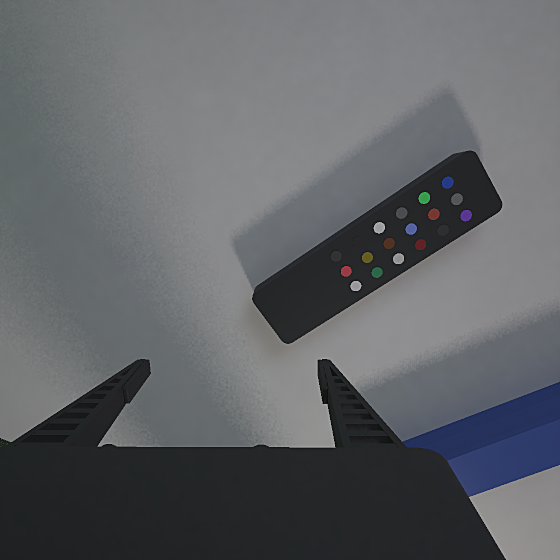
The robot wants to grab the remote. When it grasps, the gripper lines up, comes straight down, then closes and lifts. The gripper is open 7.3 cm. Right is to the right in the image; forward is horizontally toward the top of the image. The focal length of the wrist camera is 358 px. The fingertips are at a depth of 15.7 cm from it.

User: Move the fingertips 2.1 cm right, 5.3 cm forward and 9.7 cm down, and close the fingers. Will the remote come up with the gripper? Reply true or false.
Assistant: false

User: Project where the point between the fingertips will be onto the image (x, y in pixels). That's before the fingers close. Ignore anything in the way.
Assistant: (282, 222)

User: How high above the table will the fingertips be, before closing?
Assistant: 0.5 cm

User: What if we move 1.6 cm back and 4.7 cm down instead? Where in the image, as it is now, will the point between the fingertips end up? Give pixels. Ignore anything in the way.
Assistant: (245, 352)

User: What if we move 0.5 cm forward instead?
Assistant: (233, 356)
